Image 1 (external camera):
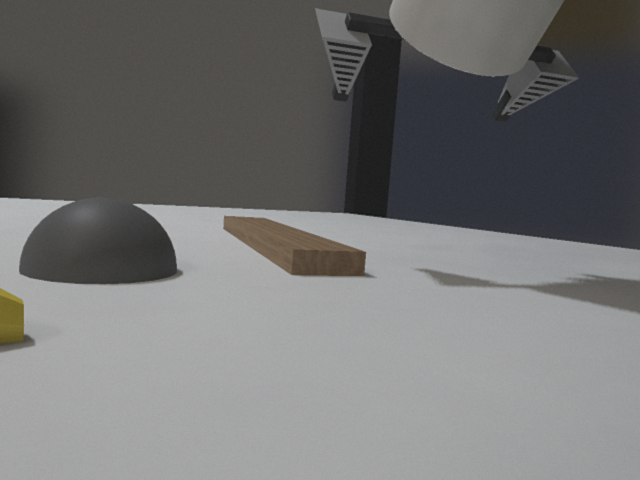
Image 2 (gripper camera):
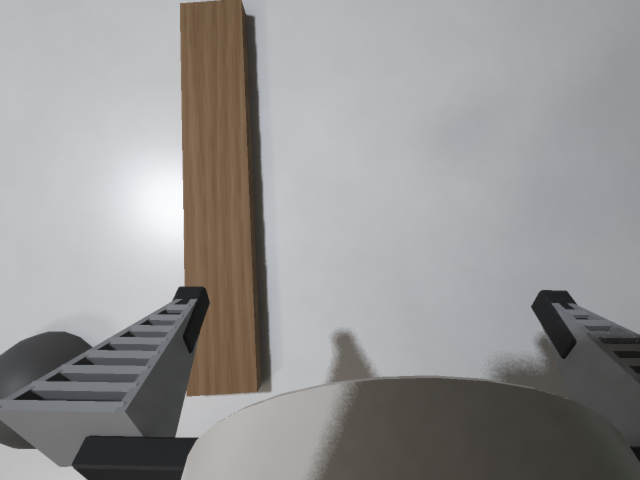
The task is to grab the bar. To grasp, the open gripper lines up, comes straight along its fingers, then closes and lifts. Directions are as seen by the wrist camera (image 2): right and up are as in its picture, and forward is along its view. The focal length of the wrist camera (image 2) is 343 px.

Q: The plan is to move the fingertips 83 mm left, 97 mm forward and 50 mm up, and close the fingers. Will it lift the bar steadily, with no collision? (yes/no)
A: yes
